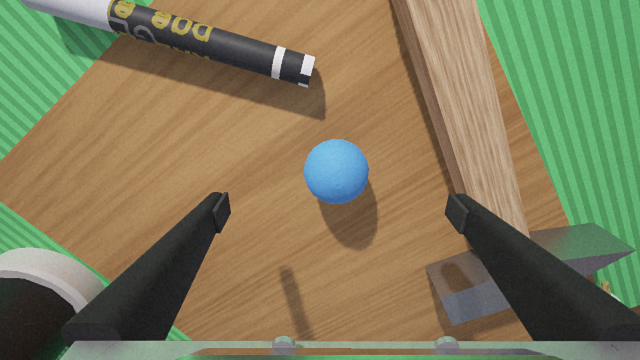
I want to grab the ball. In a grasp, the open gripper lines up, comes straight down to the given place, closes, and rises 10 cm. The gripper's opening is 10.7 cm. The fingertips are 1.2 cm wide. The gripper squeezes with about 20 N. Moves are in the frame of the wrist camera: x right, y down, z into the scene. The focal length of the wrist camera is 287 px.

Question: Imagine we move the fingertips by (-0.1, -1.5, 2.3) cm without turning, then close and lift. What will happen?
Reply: It's held firmly, and lifts cleanly.
